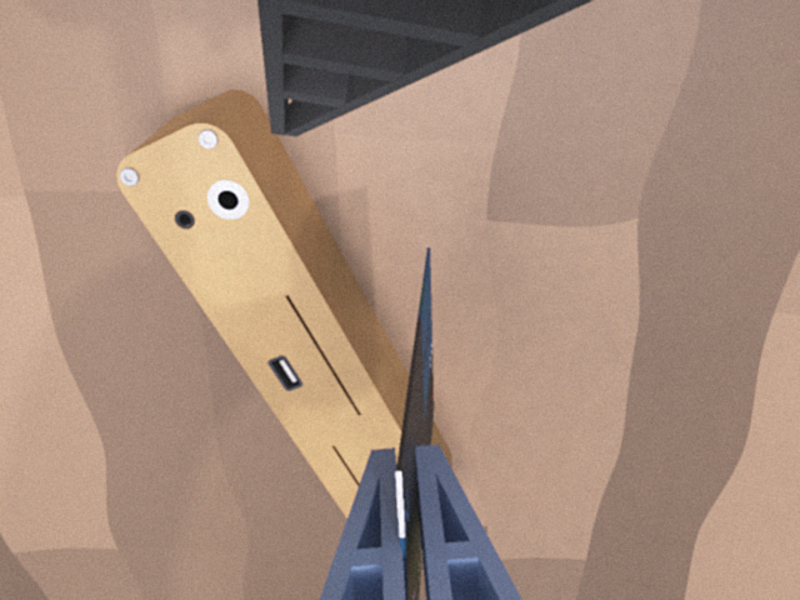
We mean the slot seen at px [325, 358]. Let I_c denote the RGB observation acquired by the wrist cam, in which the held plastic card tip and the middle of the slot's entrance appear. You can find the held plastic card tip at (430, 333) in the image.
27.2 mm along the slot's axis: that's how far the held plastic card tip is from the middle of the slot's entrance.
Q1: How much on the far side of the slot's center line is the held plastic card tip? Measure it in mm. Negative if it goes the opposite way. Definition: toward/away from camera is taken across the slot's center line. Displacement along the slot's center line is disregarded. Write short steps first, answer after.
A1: Tip at (430, 333), slot at (325, 358)
Gap along the axis ≈ 27.2 mm
Pushed straight in, it lands at (429, 287)
Its miss has a component of 80.1 px nearer to the camera
Scale that way ≈ 2.55 px/mm
Offset = 80.1 / 2.55 = 31.4 mm
Answer: -31.4
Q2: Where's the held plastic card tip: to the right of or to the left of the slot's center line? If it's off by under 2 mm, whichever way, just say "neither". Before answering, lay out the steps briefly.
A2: Tip at (430, 333), slot at (325, 358)
Gap along the axis ≈ 27.2 mm
Pushed straight in, it lands at (429, 287)
Its miss has a component of 96.6 px to the right
Scale that way ≈ 3.0 px/mm
Offset = 96.6 / 3.0 = 32.2 mm
Answer: Right
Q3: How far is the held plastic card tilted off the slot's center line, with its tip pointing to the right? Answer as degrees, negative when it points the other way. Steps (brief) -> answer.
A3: Tip at (430, 333)
50 mm back along its center line: (419, 450)
If it were straight, that would be at (435, 453)
The difference has a component of 17.0 px to the left
At about 4.47 px/mm, that's 17.0 / 4.47 = 3.8 mm
Its back end leans asin(3.8 / 50) = 4° that way, so its tip points to the right
Answer: +4
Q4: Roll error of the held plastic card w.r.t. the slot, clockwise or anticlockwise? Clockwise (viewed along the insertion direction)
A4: Clockwise
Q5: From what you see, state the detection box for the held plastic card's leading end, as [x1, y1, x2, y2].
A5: [427, 252, 434, 404]
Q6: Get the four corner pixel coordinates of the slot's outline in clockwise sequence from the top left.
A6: (286, 298), (289, 297), (360, 412), (357, 414)
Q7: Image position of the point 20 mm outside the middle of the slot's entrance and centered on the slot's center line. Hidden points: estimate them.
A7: (318, 394)
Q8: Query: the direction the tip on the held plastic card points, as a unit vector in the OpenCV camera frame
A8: [0.09, -0.48, 0.87]
